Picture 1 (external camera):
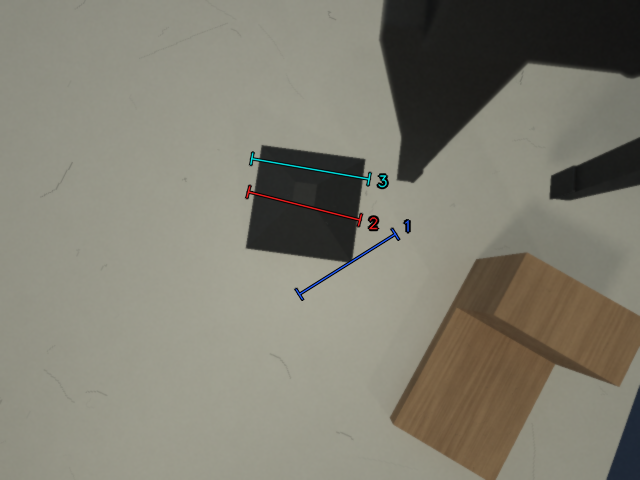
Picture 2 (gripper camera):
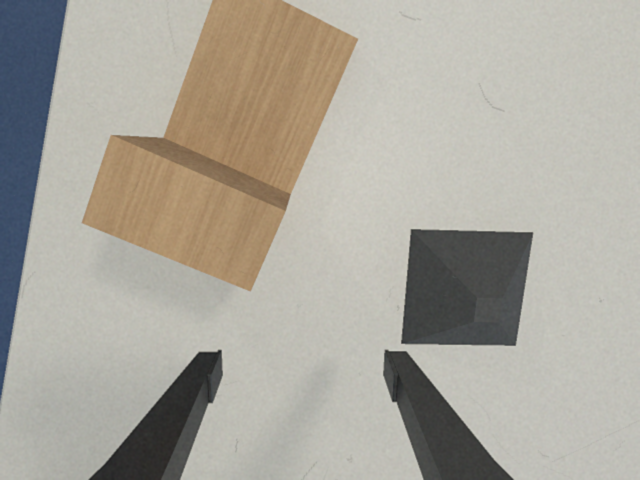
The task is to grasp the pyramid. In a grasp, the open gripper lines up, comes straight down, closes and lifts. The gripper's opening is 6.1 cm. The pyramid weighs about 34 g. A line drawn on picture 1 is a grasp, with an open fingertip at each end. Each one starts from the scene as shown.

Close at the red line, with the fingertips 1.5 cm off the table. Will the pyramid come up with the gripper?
No

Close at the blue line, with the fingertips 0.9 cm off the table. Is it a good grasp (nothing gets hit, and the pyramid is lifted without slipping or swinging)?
No.
